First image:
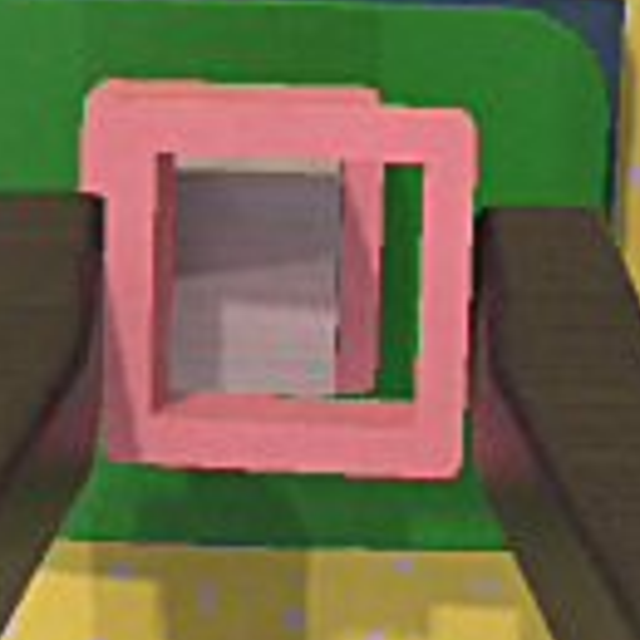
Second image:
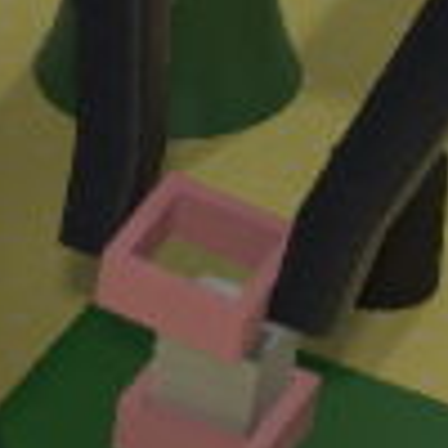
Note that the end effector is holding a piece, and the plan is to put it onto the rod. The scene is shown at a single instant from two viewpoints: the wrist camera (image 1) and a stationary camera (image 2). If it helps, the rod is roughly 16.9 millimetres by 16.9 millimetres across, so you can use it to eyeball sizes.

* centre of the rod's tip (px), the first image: (223, 283)
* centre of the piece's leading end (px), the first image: (296, 273)
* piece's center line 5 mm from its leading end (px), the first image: (290, 282)
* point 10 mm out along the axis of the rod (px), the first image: (217, 315)
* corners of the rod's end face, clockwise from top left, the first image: (111, 167), (341, 174), (333, 396), (109, 388)
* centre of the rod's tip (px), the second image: (230, 318)
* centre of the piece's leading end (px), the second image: (197, 289)
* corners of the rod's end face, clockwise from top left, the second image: (203, 273), (303, 309), (258, 364), (157, 327)
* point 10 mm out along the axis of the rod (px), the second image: (239, 264)
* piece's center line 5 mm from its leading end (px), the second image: (202, 265)
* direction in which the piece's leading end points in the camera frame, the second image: [-0.11, 0.71, 0.69]
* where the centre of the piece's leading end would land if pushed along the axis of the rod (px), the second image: (194, 312)
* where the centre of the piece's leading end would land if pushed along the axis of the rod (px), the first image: (296, 260)
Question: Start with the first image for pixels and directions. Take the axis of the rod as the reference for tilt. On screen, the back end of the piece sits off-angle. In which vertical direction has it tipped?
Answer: Up
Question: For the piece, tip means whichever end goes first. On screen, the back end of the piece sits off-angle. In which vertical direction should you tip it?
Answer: Down
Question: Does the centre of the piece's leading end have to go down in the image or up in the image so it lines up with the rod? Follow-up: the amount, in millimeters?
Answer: down, 2 mm
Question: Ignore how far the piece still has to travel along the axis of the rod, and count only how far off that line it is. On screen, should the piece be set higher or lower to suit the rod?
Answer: lower
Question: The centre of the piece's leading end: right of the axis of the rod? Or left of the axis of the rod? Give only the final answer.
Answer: right
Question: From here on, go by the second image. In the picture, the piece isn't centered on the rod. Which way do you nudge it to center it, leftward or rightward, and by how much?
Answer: Rightward, 6 mm
